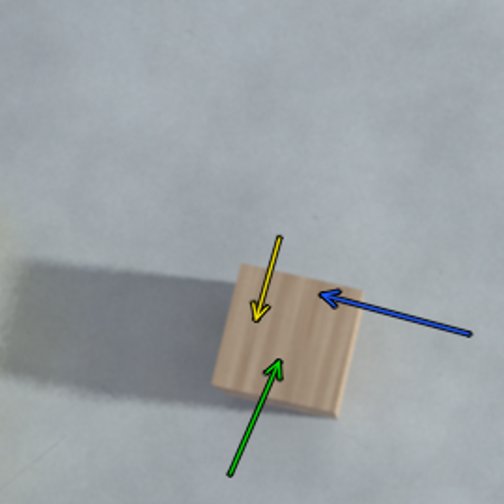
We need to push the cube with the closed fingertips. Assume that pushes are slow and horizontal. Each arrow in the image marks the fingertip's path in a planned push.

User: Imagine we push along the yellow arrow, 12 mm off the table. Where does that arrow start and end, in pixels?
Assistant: From (279, 237) to (256, 319)

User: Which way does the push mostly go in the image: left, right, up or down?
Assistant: down

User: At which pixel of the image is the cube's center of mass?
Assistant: (291, 344)

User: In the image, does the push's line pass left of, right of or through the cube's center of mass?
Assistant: Left of it

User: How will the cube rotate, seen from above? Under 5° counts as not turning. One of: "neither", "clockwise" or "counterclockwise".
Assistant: counterclockwise
